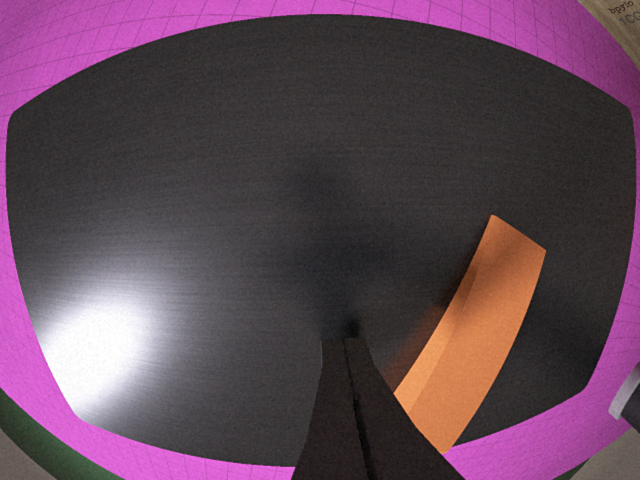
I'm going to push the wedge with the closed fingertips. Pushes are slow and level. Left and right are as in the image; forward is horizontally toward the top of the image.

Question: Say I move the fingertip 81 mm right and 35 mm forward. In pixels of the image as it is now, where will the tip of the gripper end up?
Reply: (516, 269)

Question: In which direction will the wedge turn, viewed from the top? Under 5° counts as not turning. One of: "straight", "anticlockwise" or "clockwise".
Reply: clockwise

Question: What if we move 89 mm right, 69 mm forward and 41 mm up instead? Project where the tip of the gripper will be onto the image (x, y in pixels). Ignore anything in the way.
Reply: (607, 204)
